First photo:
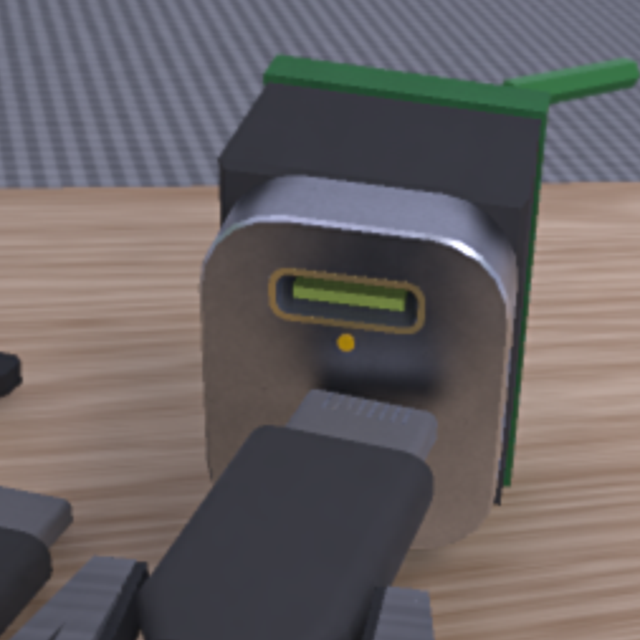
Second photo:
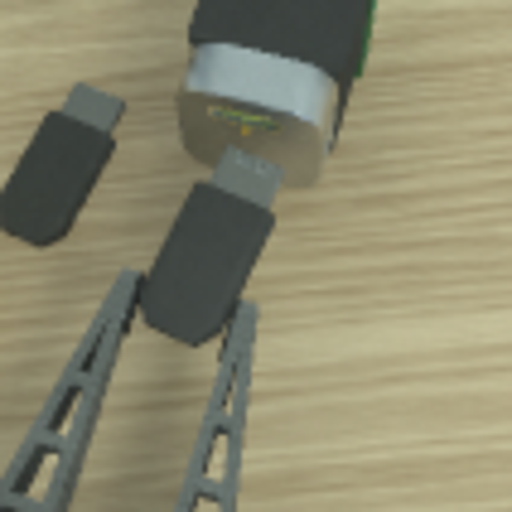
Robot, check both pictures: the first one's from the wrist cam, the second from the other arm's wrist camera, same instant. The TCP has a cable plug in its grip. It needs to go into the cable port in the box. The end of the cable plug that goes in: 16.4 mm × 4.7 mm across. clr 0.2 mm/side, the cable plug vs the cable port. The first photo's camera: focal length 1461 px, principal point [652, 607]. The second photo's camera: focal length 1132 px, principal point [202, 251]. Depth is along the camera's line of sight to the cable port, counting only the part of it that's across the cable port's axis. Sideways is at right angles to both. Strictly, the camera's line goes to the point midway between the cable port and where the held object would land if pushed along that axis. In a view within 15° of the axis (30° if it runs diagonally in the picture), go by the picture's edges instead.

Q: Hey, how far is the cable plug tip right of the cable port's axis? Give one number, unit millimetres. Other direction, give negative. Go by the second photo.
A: 5.7
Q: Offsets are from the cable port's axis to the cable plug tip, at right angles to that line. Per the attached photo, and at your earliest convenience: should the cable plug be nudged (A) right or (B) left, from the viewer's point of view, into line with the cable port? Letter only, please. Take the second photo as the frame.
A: B
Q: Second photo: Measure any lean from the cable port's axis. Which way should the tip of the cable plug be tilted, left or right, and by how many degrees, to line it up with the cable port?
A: Left, 8.5 degrees
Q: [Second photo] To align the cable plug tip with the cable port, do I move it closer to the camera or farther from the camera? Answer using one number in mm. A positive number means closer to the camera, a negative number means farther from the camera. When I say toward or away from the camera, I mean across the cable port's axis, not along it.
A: 12.4
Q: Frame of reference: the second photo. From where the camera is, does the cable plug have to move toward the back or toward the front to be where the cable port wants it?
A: front
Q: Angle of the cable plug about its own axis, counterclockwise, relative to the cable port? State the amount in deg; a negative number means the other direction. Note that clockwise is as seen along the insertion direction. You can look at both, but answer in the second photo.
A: 0.0
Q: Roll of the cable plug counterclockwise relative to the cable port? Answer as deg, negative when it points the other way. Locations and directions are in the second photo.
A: 0.0
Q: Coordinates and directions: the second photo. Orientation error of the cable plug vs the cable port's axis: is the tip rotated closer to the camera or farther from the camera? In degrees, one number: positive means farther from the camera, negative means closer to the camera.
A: -4.2
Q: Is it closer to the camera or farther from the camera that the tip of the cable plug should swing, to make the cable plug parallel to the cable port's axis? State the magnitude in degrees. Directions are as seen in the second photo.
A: farther, 4.2 degrees
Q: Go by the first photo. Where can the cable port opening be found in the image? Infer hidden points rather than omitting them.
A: [347, 301]
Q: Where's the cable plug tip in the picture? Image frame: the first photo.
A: [372, 415]
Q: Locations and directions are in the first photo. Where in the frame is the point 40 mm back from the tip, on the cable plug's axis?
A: [254, 615]
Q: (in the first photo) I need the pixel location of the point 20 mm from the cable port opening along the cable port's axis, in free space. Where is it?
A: [318, 379]
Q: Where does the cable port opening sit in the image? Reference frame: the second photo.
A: [244, 119]
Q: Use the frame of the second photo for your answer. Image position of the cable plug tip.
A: [256, 159]
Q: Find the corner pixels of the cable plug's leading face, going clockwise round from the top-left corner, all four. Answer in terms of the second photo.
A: [226, 143], [286, 168], [286, 175], [227, 150]
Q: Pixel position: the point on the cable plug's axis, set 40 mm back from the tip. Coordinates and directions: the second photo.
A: [185, 301]
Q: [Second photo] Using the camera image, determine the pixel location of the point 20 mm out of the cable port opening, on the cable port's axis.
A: [220, 193]
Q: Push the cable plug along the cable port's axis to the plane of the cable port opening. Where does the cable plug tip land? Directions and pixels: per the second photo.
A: [260, 146]
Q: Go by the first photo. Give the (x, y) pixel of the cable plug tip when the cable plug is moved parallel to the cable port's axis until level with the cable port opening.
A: [376, 401]
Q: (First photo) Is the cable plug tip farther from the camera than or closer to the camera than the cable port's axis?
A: farther
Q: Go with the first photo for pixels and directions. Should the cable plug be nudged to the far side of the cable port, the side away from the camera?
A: No
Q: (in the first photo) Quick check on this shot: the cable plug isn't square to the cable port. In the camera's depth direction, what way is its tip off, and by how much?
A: Toward the camera, 5.0°
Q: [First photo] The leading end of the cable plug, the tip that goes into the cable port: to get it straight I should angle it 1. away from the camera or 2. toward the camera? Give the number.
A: 1
